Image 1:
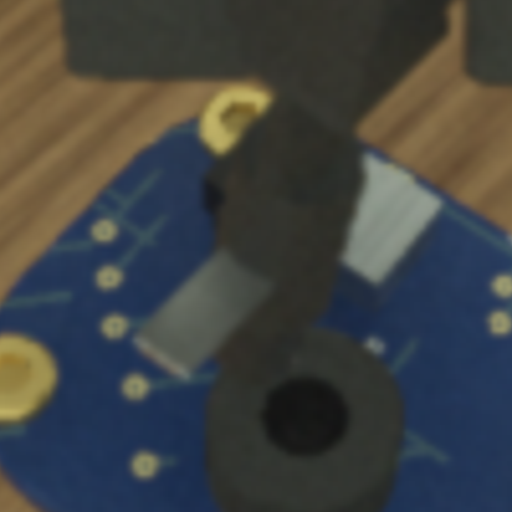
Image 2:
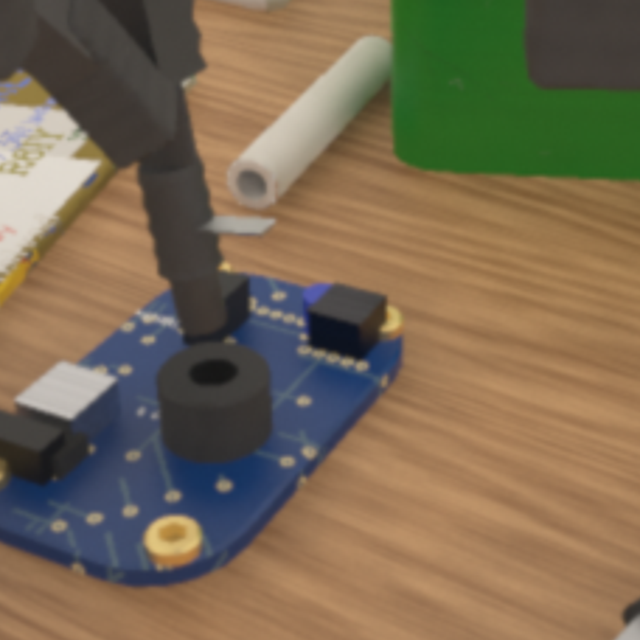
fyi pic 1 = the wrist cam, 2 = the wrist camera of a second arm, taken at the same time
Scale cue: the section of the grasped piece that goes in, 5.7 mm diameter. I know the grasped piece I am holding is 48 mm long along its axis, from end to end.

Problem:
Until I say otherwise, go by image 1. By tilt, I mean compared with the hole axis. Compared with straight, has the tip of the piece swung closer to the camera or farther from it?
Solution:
closer
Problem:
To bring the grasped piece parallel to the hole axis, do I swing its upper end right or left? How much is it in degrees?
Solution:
8 degrees left
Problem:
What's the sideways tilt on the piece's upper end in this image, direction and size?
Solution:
Right, 8°
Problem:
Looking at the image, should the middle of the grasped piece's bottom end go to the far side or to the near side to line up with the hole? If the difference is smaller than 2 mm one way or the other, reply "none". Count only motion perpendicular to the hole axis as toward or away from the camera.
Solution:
none
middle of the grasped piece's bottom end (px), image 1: (253,347)
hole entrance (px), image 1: (305,415)
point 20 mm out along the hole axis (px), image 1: (313,281)
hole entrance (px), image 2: (213,371)
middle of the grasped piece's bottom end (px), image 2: (203,324)
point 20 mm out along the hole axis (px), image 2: (203,227)
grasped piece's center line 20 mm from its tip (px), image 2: (169,165)
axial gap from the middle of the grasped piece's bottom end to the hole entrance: 9 mm
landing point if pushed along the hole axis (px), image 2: (208,389)
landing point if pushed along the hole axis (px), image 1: (252,404)
